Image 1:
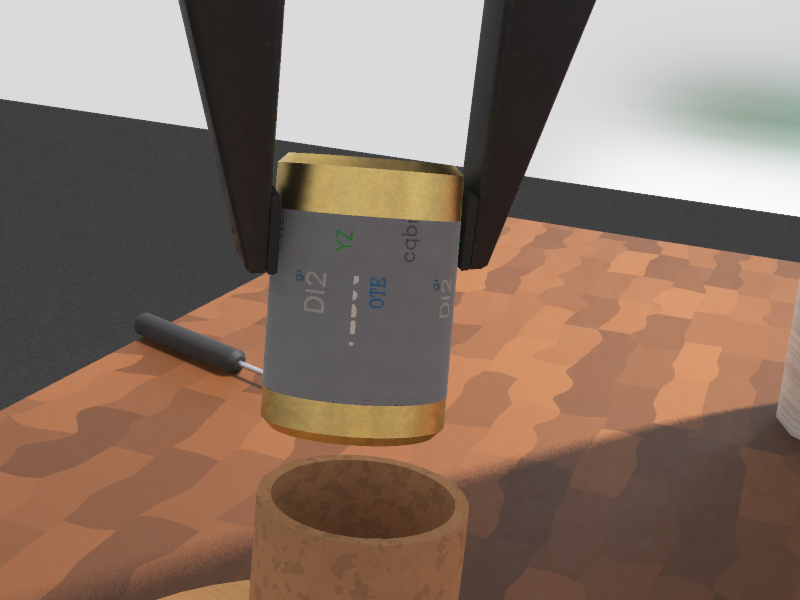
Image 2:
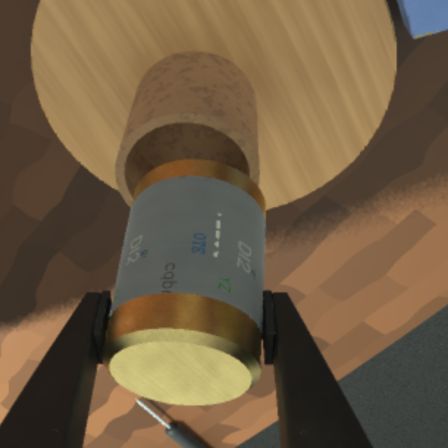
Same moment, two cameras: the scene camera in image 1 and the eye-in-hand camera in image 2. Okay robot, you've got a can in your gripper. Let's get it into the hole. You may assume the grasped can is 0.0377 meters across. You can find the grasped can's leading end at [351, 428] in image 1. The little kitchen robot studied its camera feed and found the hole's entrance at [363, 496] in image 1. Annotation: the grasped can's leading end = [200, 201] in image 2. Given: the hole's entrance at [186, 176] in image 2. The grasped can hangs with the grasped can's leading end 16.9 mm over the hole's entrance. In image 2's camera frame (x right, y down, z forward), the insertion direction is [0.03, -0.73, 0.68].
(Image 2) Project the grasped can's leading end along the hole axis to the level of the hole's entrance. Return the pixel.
[202, 168]
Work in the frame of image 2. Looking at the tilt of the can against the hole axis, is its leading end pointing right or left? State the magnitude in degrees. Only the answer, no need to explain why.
Right, 1°
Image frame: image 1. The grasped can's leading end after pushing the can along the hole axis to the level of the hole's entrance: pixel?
[344, 503]
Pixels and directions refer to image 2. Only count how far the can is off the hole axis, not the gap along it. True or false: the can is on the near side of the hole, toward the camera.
True
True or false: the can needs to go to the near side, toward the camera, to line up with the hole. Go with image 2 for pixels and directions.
False
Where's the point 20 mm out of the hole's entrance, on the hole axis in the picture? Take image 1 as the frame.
[371, 408]
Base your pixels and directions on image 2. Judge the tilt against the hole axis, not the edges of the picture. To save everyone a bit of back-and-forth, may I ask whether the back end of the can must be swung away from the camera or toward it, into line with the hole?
Toward
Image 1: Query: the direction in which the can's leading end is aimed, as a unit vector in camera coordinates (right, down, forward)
[-0.08, 0.99, 0.08]
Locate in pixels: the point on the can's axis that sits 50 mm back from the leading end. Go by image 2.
[182, 357]
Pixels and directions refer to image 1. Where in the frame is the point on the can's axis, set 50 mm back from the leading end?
[370, 185]
